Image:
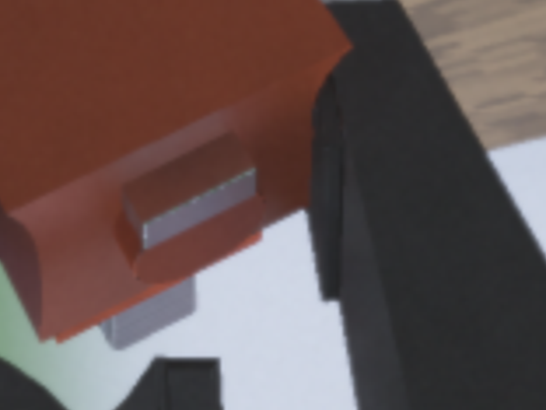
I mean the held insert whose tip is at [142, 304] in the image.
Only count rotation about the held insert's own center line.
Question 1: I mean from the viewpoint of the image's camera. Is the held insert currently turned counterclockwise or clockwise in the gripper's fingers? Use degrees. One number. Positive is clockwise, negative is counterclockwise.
-23

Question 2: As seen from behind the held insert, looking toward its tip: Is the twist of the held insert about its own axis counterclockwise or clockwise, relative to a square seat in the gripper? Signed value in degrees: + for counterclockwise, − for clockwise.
23

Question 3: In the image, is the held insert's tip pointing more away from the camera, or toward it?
away
